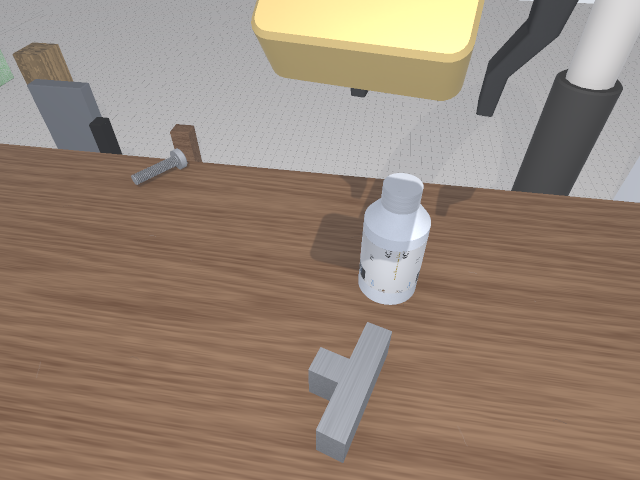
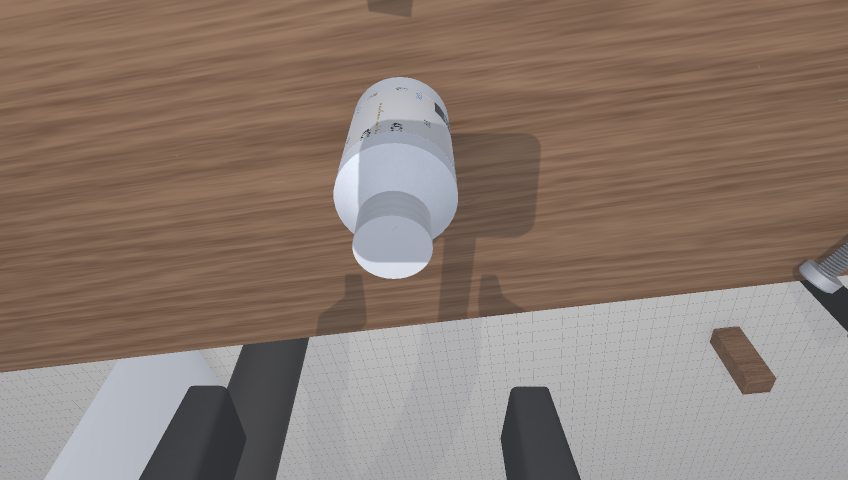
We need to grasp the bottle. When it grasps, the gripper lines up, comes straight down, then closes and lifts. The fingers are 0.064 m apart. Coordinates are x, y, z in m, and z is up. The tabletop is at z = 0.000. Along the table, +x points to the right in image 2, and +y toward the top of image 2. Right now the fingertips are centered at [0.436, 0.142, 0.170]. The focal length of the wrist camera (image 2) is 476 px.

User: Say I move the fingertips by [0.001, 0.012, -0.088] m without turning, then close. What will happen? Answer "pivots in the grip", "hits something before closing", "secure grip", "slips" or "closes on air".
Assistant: secure grip

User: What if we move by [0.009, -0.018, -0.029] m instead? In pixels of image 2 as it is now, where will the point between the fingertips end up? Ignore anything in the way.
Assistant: [412, 364]

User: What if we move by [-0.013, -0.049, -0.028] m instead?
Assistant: [349, 423]

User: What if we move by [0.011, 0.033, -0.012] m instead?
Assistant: [416, 277]
